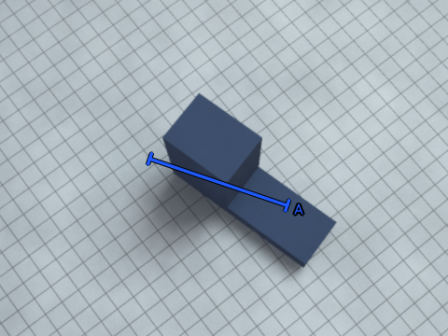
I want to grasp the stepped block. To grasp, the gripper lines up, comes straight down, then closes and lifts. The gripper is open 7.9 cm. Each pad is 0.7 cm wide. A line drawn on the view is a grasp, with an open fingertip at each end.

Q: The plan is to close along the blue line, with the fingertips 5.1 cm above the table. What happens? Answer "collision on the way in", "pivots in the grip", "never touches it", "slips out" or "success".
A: slips out
